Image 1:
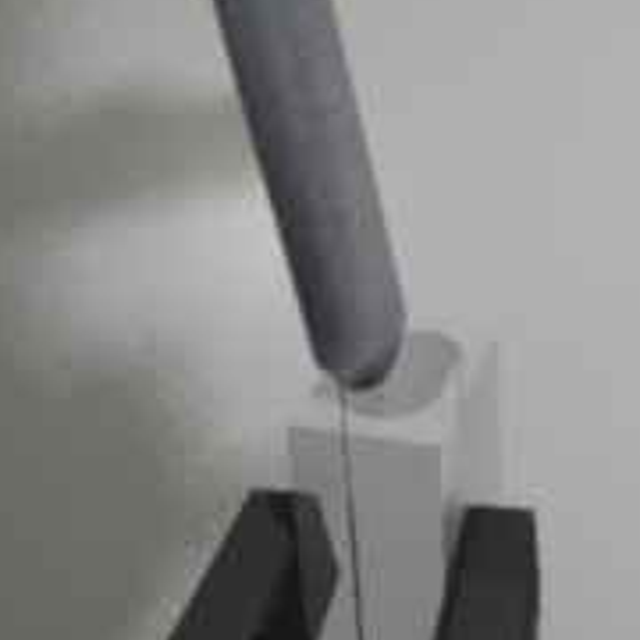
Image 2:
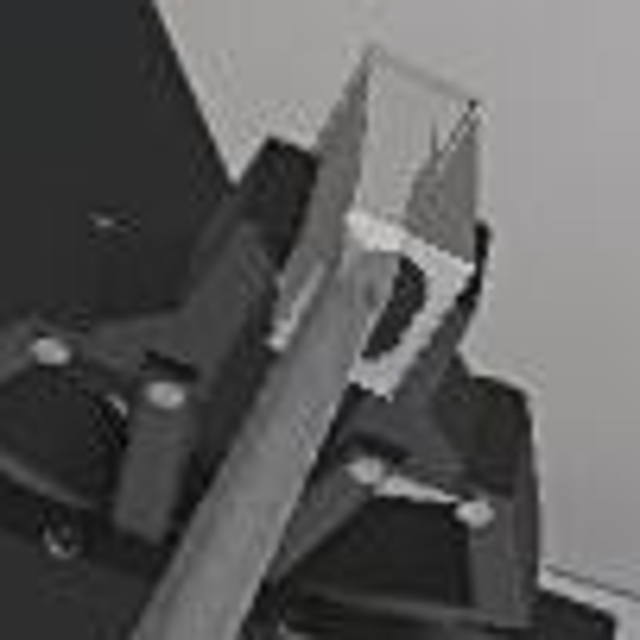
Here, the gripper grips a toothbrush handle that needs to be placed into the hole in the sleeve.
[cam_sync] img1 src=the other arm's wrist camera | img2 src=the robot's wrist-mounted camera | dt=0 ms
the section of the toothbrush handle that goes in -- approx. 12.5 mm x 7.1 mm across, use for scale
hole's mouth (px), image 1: (401, 371)
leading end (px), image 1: (371, 369)
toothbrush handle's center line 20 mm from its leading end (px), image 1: (323, 185)
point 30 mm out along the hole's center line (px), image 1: (387, 88)
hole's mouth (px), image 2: (370, 306)
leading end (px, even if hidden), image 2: (343, 305)
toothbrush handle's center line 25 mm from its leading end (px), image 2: (284, 427)
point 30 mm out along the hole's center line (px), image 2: (352, 480)
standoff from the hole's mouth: 1 mm
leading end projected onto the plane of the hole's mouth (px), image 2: (343, 302)
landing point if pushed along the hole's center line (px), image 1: (371, 373)

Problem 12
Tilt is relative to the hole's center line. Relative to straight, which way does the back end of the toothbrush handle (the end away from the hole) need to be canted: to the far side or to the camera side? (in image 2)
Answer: Far side

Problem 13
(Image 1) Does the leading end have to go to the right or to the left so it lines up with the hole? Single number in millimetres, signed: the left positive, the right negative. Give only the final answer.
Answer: -3
